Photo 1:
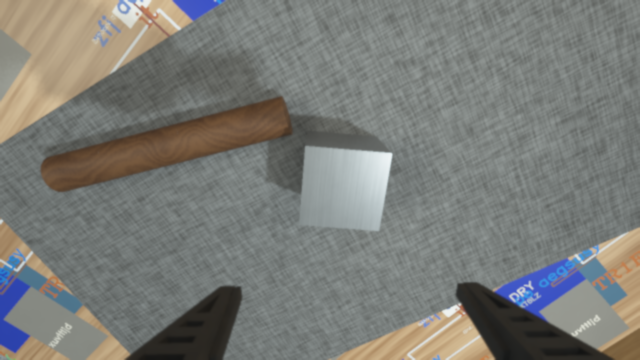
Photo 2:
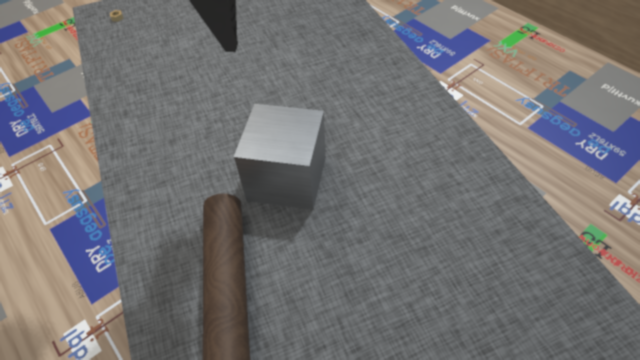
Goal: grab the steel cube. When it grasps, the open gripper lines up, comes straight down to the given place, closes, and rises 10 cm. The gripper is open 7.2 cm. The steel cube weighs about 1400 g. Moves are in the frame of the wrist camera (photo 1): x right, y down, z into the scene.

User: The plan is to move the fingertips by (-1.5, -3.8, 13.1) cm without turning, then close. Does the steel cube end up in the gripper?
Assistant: No.

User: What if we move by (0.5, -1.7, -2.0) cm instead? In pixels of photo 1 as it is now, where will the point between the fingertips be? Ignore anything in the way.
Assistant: (375, 252)

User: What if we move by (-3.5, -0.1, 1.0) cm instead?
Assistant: (252, 279)

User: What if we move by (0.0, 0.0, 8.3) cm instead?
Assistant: (336, 242)
